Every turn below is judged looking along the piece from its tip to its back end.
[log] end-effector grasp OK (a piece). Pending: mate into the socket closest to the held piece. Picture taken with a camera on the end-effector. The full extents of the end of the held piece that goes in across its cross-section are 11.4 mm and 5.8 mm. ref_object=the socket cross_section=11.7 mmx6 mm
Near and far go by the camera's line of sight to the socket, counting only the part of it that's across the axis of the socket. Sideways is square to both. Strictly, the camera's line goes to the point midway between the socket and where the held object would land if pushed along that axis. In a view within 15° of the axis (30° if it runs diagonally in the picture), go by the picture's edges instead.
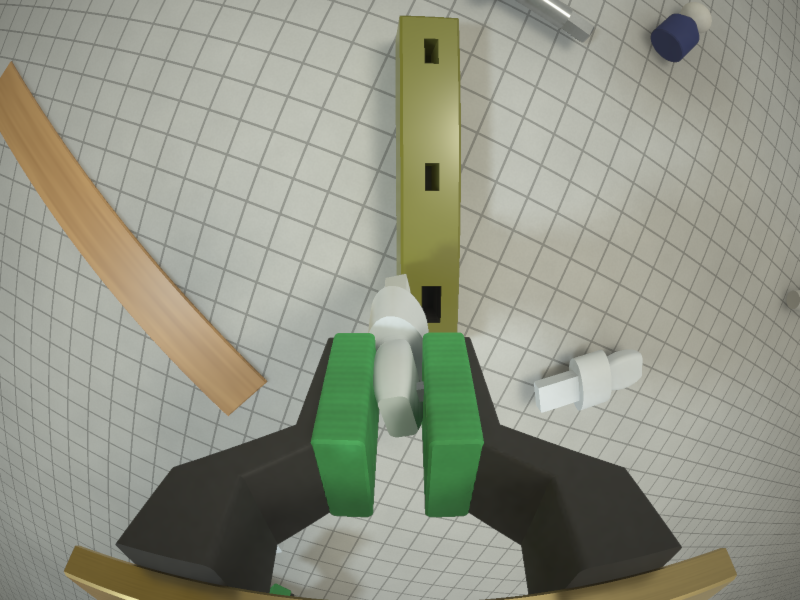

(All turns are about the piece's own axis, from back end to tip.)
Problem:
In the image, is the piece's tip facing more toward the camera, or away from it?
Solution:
Away
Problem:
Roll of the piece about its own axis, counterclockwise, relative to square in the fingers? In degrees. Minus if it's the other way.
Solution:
-12
